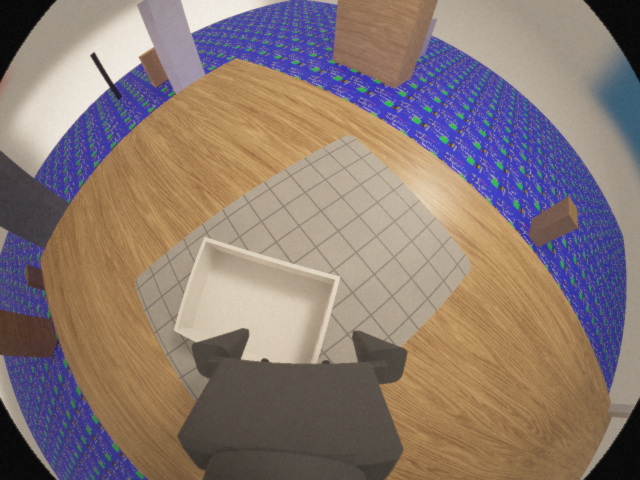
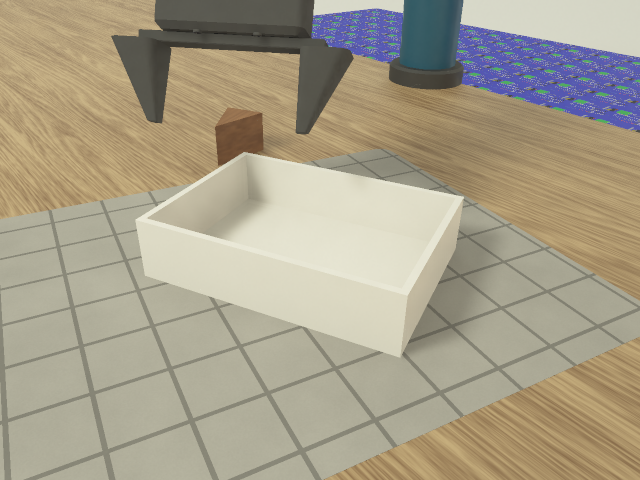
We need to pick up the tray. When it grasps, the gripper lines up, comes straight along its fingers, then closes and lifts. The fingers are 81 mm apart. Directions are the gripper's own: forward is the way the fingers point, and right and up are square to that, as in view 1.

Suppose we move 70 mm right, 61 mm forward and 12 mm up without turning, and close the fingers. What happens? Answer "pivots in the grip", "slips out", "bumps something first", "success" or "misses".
bumps something first

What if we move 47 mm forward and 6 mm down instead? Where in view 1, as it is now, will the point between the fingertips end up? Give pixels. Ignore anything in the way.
[302, 316]

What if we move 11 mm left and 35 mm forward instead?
[289, 315]

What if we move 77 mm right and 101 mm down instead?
[379, 411]

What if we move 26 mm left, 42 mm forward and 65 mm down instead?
[279, 365]

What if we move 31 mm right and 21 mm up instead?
[341, 311]

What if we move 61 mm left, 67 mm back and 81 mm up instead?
[159, 240]

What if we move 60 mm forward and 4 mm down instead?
[303, 309]

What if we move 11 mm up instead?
[299, 322]
